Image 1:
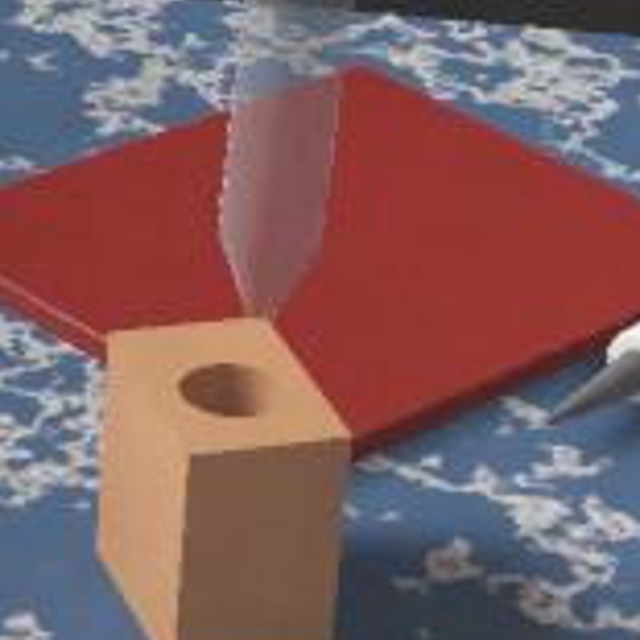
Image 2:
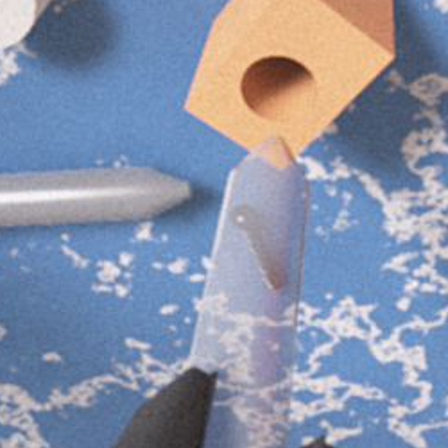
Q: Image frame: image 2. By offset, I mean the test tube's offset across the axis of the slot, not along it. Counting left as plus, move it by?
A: 1 mm

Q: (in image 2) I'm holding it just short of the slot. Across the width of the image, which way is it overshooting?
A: To the right.

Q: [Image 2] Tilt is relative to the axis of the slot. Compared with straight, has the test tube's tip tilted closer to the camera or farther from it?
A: Closer to the camera.

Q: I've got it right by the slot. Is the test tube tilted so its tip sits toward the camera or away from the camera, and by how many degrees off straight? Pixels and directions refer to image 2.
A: Tip toward the camera, 2°

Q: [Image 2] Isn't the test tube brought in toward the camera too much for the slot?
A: No
